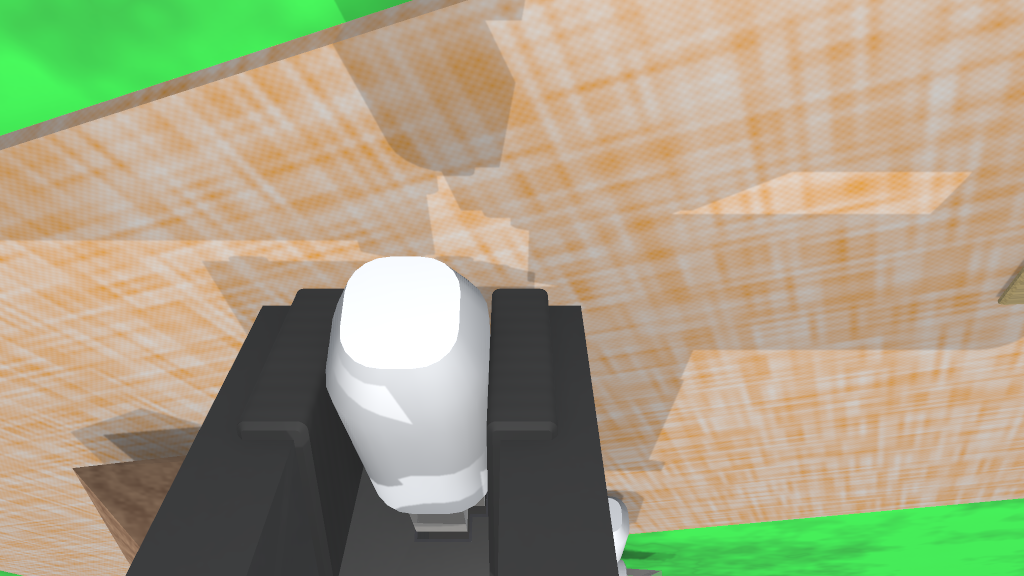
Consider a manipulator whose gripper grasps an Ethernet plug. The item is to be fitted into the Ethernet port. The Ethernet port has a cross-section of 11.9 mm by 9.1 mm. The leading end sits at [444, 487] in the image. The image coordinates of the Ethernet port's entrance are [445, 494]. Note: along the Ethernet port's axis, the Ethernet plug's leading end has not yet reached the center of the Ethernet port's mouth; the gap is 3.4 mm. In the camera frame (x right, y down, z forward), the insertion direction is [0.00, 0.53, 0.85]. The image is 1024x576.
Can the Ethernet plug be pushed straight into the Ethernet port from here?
Yes. It's lined up and straight, so slide it straight in.
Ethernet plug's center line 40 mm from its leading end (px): [411, 354]
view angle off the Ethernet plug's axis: 18°
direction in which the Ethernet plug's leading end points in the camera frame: [0.00, 0.53, 0.85]
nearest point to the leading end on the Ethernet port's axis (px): [443, 487]
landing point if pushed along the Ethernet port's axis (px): [445, 495]
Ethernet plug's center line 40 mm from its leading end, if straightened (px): [411, 354]
